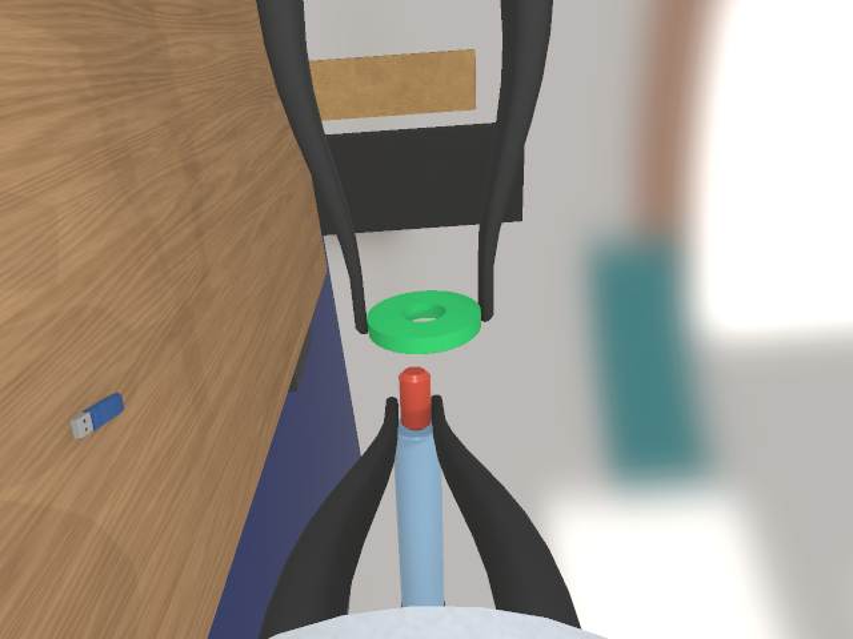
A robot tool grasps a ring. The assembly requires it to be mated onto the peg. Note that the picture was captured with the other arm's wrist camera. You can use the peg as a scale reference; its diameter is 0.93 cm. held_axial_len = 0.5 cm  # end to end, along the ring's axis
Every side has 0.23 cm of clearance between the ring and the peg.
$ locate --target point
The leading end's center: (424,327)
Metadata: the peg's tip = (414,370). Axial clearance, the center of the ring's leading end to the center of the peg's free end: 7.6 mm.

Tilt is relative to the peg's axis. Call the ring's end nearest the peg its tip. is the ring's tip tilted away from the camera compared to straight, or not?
yes

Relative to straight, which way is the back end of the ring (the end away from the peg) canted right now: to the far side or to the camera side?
Camera side

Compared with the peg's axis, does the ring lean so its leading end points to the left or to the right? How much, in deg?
2.7° right

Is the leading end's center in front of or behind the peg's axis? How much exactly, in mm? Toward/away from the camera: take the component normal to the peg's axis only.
16 mm behind

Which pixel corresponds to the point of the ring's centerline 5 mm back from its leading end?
(423,312)

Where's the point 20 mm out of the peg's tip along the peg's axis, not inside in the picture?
(411,305)

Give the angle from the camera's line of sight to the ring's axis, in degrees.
64.0

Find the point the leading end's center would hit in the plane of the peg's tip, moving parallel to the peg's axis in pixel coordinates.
(425,349)

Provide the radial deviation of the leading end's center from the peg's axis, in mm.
16

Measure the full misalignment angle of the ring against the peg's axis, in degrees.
6.7
